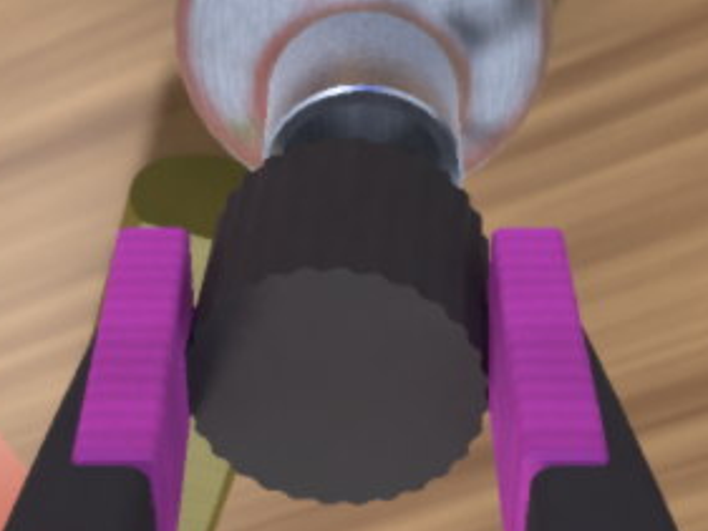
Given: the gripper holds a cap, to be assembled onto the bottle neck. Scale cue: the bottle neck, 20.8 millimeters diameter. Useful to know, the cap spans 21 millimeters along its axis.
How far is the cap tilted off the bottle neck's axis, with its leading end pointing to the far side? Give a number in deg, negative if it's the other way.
0

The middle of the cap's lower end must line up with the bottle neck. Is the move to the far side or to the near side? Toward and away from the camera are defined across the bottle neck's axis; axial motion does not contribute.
Near side

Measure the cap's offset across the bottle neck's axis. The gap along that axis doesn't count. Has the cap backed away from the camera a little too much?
Yes

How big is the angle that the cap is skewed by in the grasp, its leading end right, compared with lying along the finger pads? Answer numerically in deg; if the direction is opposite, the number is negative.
+4

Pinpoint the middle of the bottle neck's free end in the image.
(362, 176)

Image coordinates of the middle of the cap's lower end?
(351, 256)

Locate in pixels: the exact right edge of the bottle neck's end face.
(459, 177)

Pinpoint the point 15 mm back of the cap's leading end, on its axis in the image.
(339, 351)

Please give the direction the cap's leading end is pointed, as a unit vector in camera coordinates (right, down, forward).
[0.08, -0.59, 0.80]

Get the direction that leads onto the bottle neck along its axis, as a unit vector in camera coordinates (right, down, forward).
[0.02, -0.60, 0.80]

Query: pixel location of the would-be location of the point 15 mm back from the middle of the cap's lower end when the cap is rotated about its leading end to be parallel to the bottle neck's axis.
(349, 352)

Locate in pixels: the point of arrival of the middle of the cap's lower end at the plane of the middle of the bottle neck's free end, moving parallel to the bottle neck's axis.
(352, 191)

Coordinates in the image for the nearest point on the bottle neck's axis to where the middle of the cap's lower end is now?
(361, 240)
